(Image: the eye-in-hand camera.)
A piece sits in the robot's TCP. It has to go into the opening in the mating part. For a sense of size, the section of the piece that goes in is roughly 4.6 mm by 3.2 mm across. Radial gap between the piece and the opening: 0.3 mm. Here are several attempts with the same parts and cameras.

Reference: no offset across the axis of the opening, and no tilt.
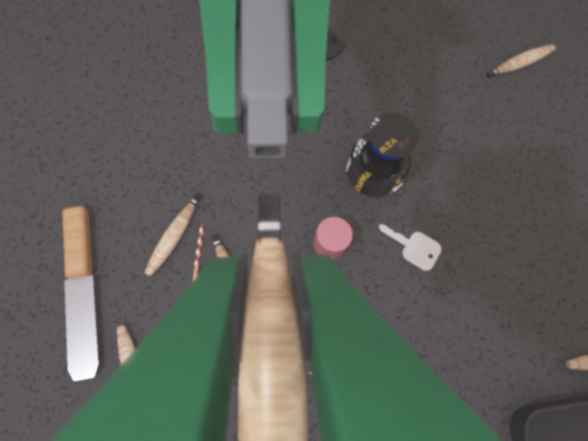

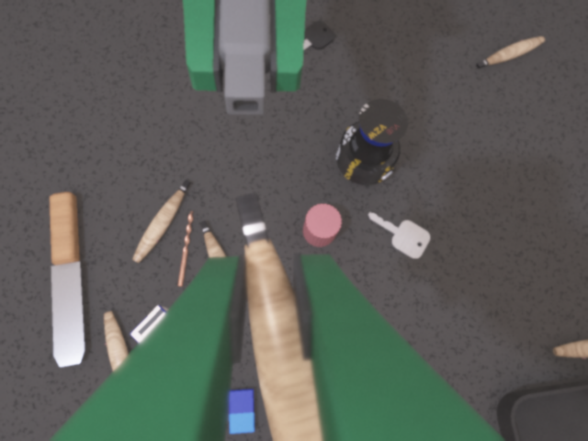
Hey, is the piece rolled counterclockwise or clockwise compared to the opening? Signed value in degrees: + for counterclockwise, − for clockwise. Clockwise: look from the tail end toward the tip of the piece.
+1
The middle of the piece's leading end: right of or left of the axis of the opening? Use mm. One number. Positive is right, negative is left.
+0.1
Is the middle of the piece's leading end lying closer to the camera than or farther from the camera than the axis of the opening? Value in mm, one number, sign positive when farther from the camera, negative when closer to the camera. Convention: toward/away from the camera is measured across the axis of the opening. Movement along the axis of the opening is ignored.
+1.5
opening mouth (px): (245, 106)
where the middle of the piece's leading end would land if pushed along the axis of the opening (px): (246, 110)
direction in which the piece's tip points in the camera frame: [-0.26, -0.95, 0.18]

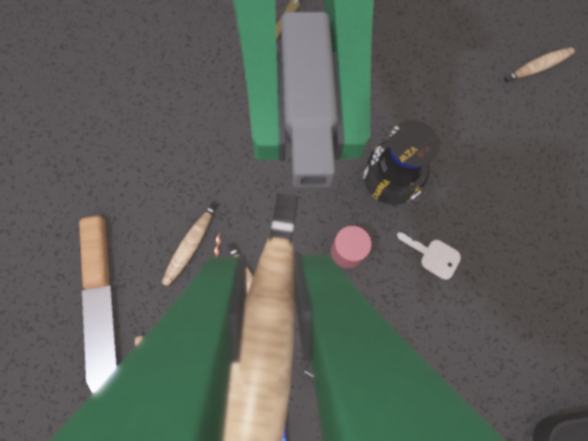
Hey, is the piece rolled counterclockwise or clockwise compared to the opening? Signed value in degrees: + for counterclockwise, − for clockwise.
-1
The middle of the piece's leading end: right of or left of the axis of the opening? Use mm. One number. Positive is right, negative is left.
-5.8
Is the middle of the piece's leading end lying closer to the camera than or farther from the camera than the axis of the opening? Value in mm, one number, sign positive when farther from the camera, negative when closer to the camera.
+0.4
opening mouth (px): (313, 180)
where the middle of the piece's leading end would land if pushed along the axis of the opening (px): (287, 183)
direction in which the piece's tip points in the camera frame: [0.15, -0.93, 0.34]

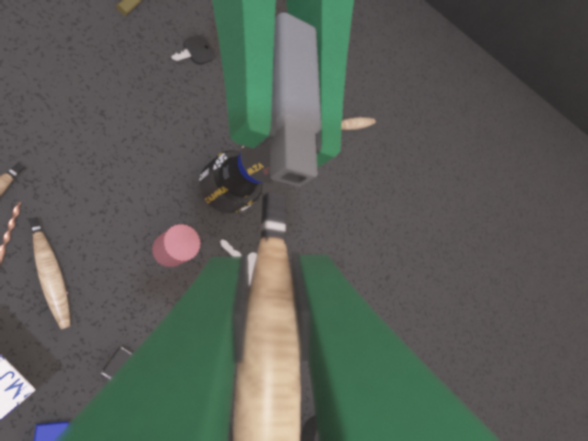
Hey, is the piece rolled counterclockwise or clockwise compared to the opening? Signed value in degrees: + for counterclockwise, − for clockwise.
+6
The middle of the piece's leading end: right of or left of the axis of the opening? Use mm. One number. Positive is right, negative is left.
-4.5
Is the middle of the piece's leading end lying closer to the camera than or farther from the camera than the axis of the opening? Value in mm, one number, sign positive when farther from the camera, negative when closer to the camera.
-3.7
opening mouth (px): (293, 178)
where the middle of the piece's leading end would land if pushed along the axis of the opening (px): (273, 171)
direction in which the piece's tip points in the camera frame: [0.01, -0.94, 0.35]

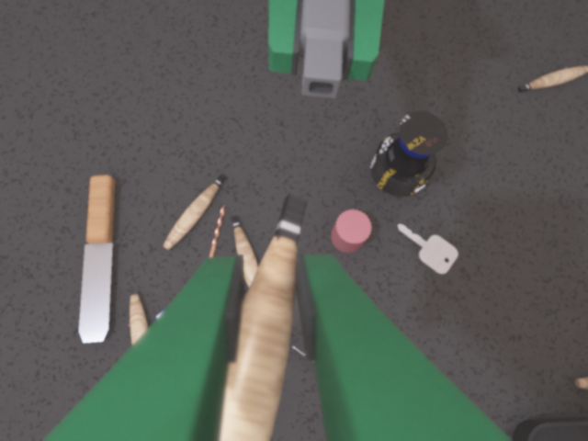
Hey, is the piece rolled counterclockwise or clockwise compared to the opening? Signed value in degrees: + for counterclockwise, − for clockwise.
-18
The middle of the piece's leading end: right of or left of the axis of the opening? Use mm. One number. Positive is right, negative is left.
-4.0
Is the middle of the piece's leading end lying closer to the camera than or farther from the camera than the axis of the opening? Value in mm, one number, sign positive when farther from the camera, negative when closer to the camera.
+3.6
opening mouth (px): (320, 88)
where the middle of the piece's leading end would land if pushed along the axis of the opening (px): (303, 96)
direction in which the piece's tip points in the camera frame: [0.22, -0.89, 0.40]

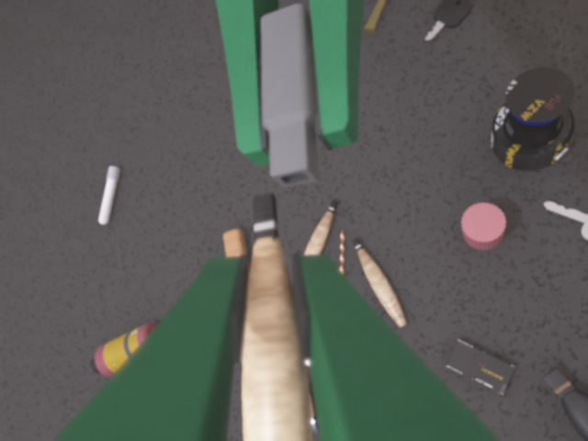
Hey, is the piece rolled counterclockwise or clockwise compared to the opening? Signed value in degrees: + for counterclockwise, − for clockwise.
-5
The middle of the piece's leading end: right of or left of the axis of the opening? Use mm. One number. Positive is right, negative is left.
-6.7
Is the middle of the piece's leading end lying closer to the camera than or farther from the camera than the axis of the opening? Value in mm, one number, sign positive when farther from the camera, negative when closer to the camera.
+2.9
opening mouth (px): (294, 178)
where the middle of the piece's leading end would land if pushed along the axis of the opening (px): (264, 184)
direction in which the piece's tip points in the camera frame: [-0.08, -0.92, 0.39]

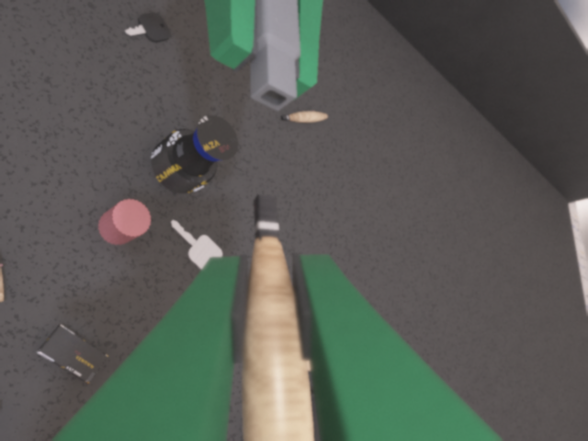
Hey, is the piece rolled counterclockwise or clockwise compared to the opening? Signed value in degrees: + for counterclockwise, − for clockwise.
+19
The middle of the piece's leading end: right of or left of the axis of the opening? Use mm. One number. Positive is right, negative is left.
-2.7
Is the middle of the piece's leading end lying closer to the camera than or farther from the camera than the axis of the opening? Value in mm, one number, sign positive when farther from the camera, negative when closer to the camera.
+3.2
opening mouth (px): (273, 98)
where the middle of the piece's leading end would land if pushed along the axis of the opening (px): (262, 106)
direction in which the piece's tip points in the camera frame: [-0.08, -0.90, 0.43]

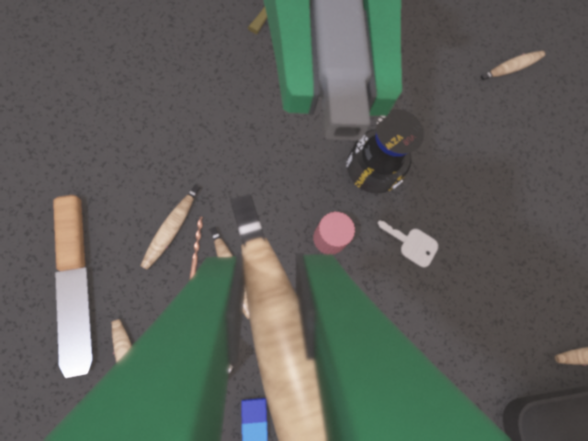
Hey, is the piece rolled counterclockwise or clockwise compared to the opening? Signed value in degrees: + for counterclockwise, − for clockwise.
+4
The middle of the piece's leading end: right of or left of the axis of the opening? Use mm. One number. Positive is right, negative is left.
-24.0
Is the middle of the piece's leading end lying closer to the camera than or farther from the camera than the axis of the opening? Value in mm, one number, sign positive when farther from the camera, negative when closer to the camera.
+2.3
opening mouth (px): (347, 132)
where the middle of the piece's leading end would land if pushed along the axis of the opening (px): (240, 142)
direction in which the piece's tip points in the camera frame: [-0.31, -0.90, 0.30]
